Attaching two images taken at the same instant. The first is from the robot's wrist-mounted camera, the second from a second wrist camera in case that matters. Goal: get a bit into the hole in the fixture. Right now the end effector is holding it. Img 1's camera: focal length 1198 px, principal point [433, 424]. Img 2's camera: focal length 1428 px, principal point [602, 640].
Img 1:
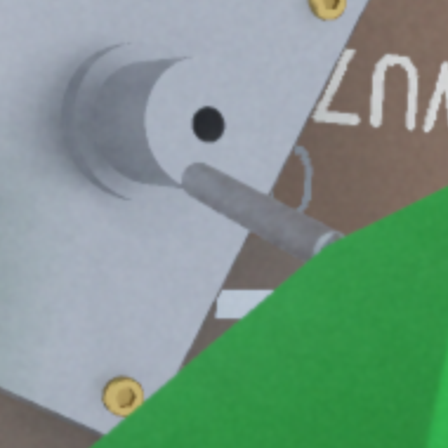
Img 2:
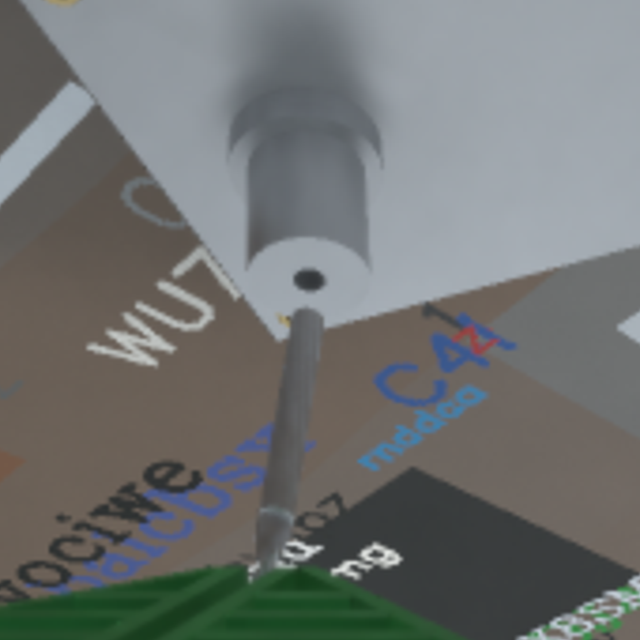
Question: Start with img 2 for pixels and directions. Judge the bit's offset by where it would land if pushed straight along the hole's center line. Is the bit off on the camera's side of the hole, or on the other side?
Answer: the camera's side
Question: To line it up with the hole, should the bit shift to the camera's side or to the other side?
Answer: the other side
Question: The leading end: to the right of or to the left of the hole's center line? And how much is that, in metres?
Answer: 0.000 m
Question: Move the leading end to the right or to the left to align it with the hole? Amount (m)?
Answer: 0.000 m
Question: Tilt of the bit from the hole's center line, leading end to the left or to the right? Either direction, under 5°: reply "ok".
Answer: Right
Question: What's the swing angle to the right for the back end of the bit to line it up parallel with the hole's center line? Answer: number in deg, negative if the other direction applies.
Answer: 7
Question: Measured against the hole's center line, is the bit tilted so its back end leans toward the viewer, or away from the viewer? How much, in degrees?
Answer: Toward, 6°
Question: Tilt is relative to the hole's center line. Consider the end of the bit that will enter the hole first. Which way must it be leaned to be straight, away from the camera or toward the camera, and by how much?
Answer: Toward the camera, 6°
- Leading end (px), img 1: [197, 179]
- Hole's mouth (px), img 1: [208, 124]
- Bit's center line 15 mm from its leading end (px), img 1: [270, 219]
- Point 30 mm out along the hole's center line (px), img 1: [364, 127]
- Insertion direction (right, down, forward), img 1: [-0.56, -0.21, 0.80]
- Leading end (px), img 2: [308, 317]
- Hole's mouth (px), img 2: [309, 280]
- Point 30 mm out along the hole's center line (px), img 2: [315, 517]
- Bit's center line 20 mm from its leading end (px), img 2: [283, 472]
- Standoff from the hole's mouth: 0.012 m
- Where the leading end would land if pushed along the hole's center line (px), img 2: [306, 227]
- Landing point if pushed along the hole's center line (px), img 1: [148, 174]
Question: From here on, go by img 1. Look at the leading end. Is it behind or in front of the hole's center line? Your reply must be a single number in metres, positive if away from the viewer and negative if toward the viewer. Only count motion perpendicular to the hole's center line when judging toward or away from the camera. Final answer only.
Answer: -0.006
